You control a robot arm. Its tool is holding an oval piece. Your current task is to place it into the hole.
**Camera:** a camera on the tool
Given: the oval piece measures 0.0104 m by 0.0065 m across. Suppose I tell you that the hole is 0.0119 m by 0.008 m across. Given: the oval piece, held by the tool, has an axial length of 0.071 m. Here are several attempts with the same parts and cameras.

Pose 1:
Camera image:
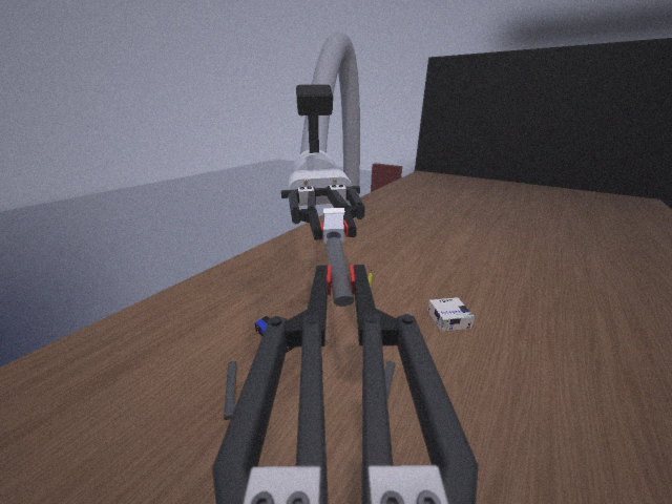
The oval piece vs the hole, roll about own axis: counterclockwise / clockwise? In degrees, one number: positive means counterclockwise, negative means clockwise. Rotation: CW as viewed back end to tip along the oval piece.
3

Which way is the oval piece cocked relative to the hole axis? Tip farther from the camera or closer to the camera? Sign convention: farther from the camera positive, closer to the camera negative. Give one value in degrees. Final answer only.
0

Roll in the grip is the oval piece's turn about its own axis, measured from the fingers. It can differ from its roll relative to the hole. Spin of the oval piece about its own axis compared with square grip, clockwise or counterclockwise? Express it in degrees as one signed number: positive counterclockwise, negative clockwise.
3

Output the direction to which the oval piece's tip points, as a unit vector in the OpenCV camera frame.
[-0.08, -0.46, 0.89]

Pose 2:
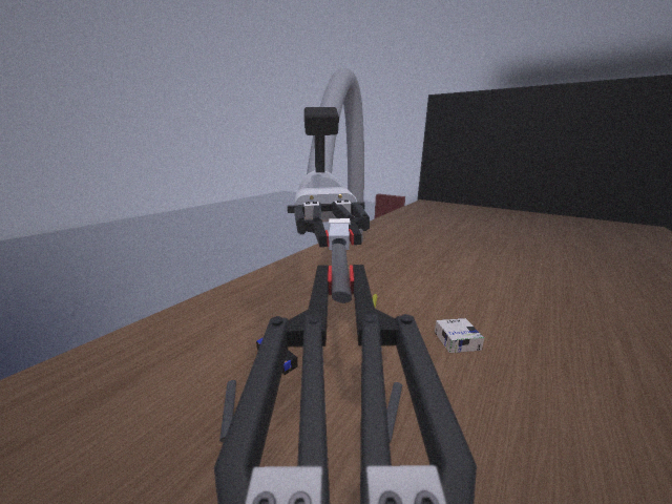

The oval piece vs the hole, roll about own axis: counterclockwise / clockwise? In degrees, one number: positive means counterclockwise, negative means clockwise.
-16

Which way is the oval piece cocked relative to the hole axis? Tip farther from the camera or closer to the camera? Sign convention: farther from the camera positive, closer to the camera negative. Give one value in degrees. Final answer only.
0

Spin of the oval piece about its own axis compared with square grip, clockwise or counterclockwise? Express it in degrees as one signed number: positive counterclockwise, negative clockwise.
-16

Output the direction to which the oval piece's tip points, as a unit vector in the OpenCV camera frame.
[-0.01, -0.36, 0.93]

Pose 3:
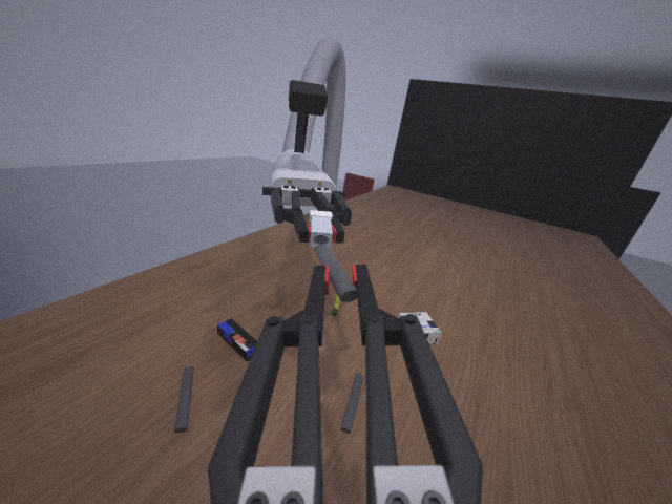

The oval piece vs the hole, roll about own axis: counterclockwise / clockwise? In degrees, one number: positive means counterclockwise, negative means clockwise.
18

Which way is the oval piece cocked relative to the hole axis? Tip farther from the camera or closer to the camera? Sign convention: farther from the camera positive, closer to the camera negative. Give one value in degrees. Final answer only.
5

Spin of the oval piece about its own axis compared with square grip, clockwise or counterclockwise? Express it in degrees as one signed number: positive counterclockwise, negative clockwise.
11

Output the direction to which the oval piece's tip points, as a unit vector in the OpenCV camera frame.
[-0.25, -0.35, 0.90]
